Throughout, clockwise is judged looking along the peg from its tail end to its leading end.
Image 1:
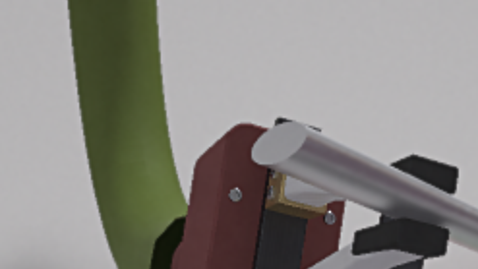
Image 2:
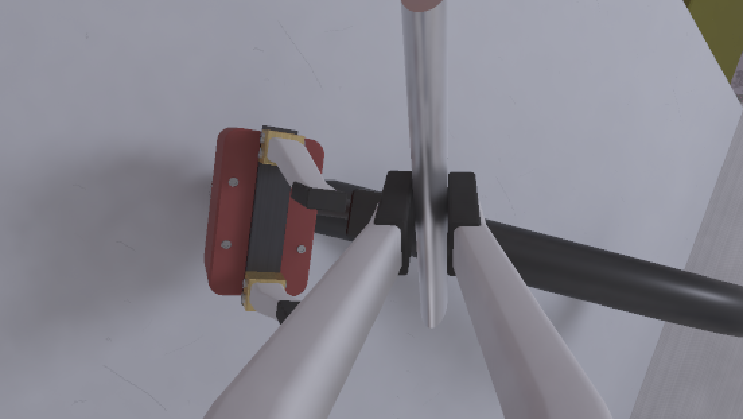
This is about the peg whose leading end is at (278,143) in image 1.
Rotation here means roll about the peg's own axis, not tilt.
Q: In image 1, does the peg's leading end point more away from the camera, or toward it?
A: Toward
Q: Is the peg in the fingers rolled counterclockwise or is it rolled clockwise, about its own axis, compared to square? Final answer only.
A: Clockwise
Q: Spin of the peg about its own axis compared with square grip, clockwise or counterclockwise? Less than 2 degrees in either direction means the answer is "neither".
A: Clockwise
